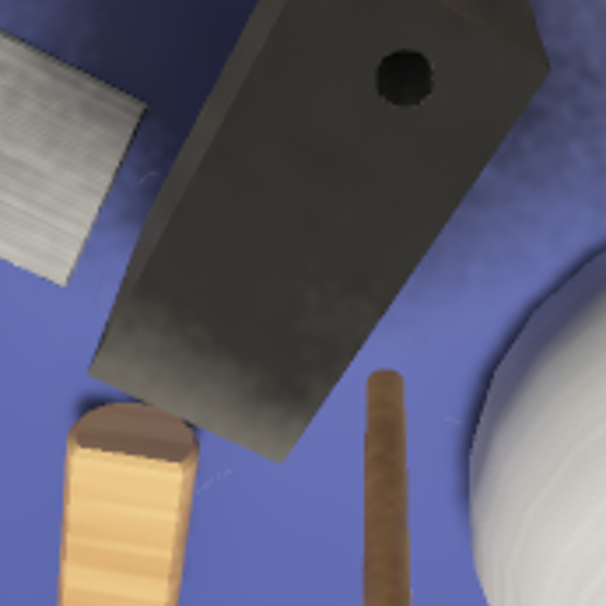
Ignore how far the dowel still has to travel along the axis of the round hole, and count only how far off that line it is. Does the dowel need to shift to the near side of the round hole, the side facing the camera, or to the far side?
near

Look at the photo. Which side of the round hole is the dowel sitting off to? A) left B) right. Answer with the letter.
A

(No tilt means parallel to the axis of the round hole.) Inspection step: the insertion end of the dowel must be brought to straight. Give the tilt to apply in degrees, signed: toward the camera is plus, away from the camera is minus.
-2.2°

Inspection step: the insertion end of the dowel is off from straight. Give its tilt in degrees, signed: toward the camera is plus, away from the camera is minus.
2.2°
